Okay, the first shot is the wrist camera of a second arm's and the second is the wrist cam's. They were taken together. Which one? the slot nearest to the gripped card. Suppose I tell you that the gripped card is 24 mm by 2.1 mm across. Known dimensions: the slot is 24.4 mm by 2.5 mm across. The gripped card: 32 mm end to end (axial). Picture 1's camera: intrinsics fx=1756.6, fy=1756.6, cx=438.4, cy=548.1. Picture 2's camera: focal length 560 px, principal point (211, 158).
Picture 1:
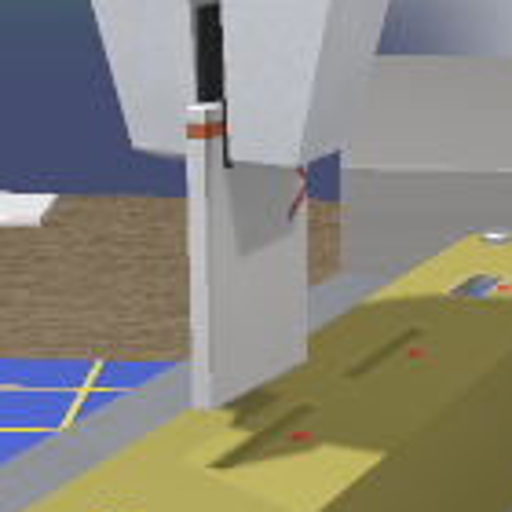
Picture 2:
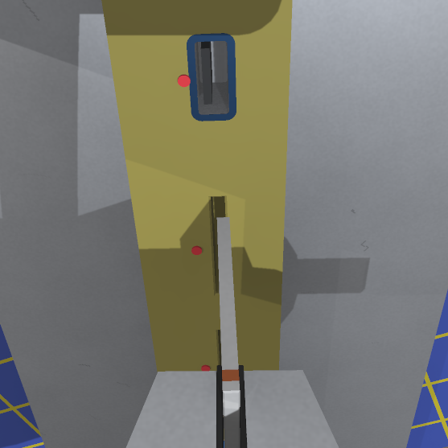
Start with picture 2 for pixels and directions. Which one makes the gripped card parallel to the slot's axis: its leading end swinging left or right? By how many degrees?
right, 1°
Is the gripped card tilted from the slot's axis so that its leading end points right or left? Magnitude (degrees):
left, 1°
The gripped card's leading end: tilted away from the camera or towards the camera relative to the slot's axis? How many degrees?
towards, 3°
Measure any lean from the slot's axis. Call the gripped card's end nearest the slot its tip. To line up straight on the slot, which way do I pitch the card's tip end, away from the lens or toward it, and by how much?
Away from the lens, 3°
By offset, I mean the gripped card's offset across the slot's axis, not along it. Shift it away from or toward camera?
Away
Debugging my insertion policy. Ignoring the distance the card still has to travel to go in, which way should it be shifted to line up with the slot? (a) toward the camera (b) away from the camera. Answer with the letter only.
b
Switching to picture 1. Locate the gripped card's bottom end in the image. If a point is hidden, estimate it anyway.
(253, 384)
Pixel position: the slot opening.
(265, 432)
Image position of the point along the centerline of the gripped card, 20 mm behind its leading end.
(251, 208)
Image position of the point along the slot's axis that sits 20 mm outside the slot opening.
(262, 263)
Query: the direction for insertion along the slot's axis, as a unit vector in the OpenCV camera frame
[-0.02, 0.91, 0.40]
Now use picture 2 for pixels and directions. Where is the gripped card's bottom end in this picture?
(224, 266)
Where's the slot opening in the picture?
(220, 249)
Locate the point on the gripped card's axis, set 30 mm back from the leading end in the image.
(231, 428)
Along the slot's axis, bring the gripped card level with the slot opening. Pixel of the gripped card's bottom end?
(223, 243)
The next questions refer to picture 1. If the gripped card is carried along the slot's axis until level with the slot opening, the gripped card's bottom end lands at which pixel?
(254, 435)
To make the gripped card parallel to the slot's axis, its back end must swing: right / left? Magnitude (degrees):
0°
